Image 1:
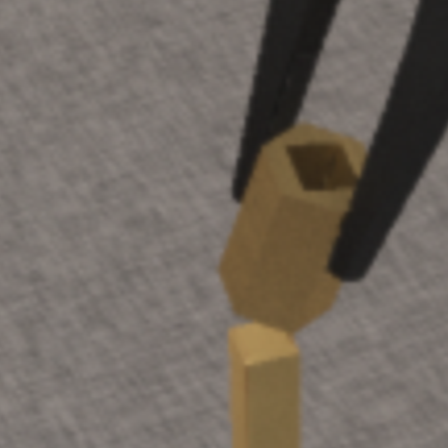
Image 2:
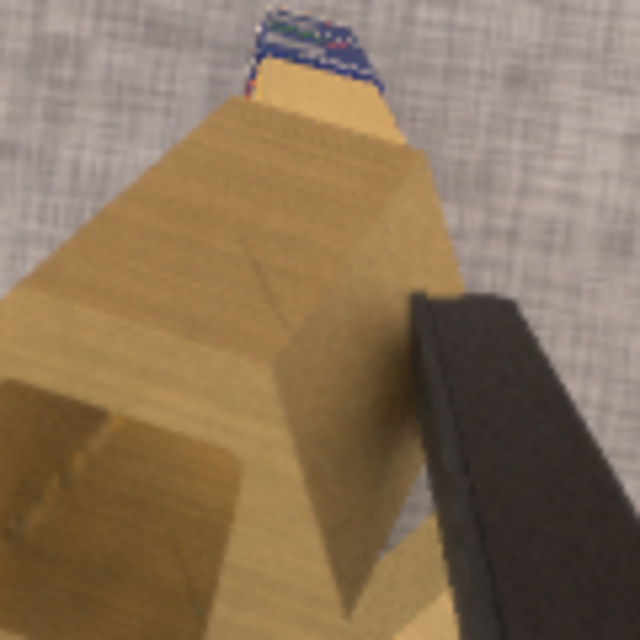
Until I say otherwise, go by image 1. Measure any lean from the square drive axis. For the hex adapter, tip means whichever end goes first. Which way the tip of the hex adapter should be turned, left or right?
It should be turned to the right.

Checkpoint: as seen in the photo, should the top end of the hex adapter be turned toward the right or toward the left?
left

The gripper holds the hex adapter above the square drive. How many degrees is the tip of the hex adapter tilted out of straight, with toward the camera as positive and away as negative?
-7.3°

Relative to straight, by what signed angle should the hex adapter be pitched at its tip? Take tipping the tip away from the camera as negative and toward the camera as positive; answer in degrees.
+7.3°

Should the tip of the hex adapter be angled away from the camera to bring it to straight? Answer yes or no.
no

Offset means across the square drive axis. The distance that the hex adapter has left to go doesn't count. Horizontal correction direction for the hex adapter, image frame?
left

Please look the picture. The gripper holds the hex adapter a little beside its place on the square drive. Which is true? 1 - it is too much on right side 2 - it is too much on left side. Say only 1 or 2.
1

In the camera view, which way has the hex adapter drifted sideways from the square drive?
To the right
